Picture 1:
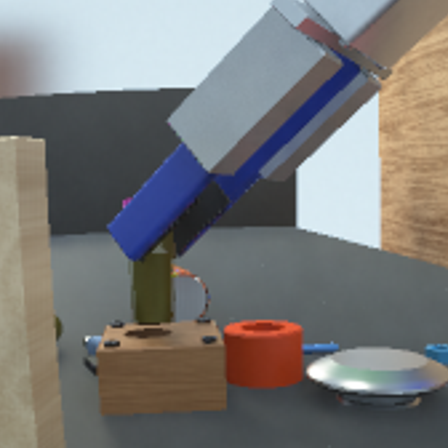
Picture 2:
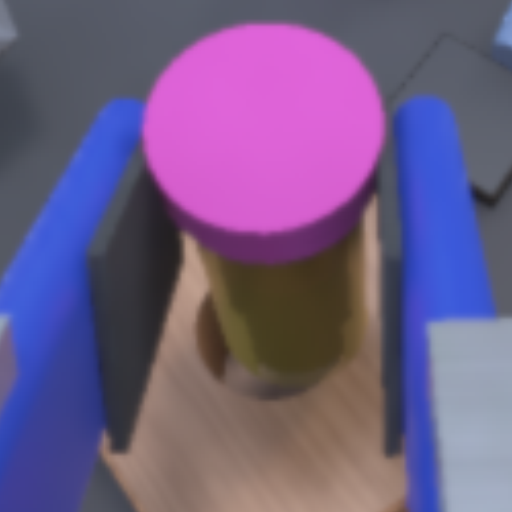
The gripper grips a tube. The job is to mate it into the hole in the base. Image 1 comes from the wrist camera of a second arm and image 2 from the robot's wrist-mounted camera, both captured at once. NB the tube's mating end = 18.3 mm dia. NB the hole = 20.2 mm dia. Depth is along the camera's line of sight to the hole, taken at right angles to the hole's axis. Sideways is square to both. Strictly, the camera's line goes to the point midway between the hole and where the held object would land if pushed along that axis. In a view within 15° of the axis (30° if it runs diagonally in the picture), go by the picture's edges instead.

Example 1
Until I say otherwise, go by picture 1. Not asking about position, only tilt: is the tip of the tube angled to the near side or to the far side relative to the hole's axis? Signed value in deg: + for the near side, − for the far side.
3.7
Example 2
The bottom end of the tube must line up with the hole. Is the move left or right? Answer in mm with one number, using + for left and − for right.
2.6
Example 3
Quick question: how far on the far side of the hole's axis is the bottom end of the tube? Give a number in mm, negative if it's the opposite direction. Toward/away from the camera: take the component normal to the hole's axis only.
2.6
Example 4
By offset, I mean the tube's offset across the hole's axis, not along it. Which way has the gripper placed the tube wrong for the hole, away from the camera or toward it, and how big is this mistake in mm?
Away from the camera, 2.6 mm.
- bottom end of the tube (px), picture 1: [154, 322]
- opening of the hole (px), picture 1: [148, 333]
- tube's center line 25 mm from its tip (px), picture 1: [152, 261]
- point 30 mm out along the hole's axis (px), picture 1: [144, 259]
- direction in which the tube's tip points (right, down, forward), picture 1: [0.02, 0.98, 0.22]
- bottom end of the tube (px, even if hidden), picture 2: [295, 321]
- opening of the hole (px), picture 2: [271, 326]
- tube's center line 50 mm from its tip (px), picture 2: [263, 126]
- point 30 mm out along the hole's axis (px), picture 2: [233, 237]
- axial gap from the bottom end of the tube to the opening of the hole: 3.7 mm
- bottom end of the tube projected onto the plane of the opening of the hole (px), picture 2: [299, 330]
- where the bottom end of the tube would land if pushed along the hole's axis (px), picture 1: [154, 331]
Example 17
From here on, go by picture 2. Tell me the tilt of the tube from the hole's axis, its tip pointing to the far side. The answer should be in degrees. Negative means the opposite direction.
-0.5
